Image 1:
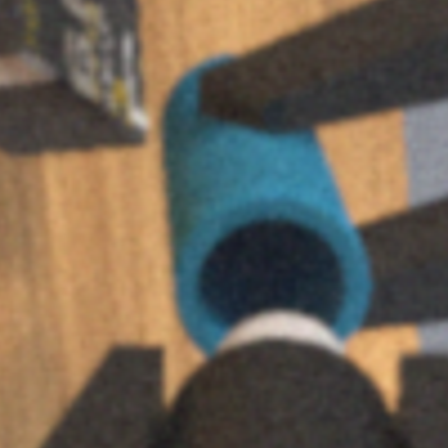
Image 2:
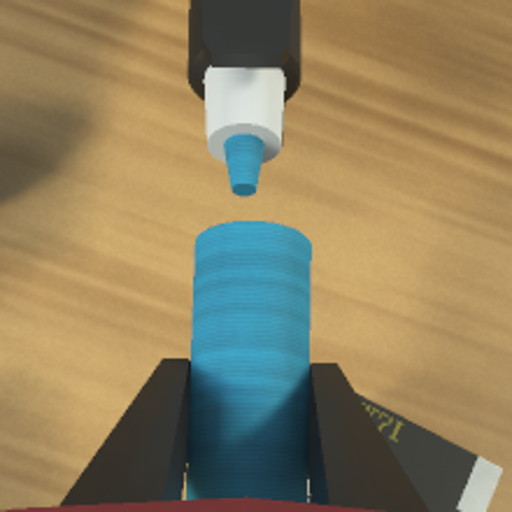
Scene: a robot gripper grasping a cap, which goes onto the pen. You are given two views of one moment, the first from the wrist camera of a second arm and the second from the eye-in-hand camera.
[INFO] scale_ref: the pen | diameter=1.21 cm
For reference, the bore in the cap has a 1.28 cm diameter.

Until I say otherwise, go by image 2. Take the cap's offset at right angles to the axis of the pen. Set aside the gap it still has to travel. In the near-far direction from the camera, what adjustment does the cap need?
Move it nearer the camera.
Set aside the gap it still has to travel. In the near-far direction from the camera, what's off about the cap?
It's too far from the camera.
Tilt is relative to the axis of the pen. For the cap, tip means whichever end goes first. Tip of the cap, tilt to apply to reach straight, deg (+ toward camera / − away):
-5°
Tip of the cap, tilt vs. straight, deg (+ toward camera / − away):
5°
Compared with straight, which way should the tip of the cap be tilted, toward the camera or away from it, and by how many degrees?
Away from the camera, 5°
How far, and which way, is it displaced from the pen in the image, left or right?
1 mm right
